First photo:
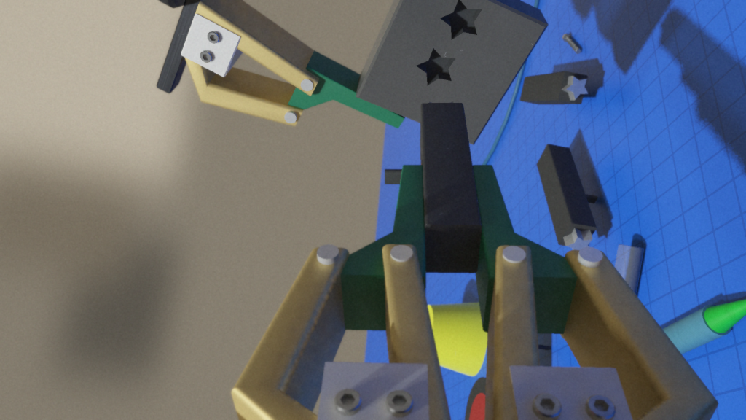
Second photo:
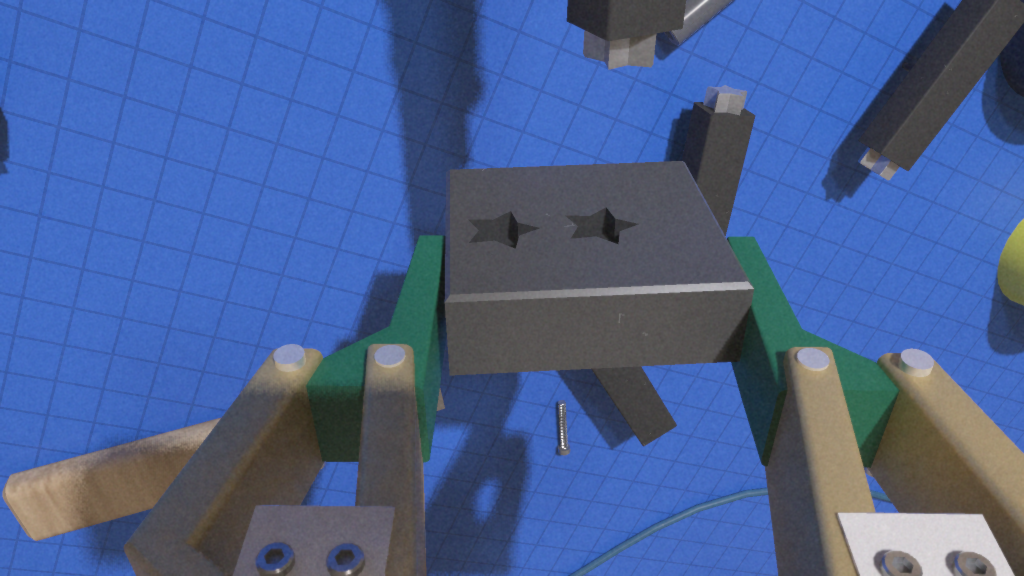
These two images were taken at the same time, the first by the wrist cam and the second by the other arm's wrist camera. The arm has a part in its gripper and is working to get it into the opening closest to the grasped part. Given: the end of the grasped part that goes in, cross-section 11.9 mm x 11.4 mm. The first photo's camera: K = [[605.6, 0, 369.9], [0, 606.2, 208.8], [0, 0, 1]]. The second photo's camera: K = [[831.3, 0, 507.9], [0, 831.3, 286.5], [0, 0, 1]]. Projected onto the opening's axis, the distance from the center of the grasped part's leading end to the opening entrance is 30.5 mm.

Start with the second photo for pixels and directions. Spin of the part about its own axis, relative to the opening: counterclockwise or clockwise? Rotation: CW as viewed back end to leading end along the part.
Counterclockwise

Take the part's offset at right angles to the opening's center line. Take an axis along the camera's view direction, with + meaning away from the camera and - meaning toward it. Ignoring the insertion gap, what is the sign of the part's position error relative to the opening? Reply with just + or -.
+

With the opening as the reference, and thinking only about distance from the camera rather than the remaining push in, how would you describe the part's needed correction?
Closer to the camera
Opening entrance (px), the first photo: [436, 67]
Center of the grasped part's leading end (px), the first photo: [440, 115]
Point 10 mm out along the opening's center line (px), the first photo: [438, 80]
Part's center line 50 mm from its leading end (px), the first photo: [449, 216]
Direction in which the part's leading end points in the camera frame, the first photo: [0.05, -0.61, 0.79]
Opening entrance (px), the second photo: [599, 225]
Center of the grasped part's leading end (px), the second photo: [621, 58]
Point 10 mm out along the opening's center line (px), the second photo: [602, 175]
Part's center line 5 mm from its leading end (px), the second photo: [623, 28]
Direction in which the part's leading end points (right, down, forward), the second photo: [-0.01, 0.83, 0.55]
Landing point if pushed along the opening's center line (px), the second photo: [611, 222]
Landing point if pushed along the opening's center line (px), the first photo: [436, 74]
